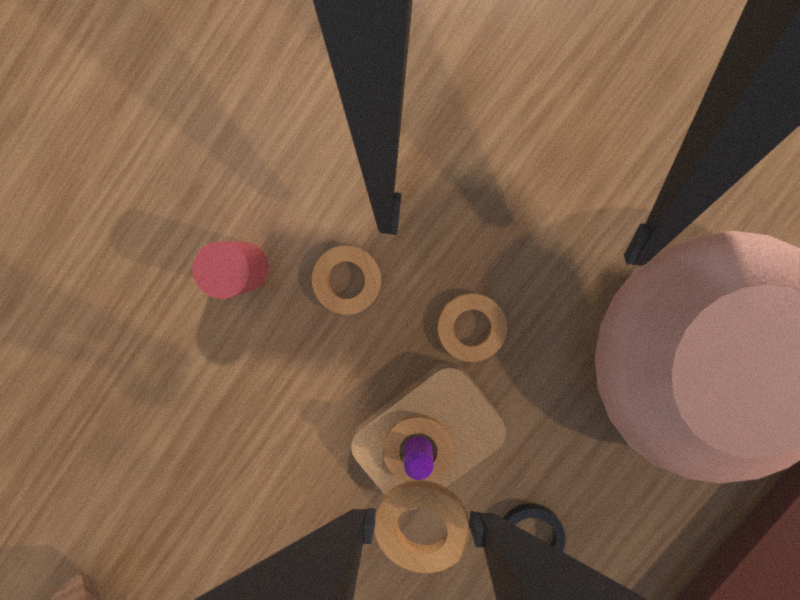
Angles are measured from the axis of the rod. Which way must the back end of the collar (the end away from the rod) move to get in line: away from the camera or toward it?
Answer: Toward it

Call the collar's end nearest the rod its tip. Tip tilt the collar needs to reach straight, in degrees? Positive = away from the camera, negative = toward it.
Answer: +6°

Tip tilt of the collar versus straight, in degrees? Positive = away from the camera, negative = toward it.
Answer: -6°

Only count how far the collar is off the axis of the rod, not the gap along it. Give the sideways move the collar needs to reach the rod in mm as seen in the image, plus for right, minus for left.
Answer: -0.9 mm

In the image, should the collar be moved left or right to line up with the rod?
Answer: Left

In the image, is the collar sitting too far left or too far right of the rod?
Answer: Right

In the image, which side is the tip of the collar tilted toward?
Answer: Right

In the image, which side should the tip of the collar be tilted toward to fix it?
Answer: Left

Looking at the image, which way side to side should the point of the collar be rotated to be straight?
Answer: Left
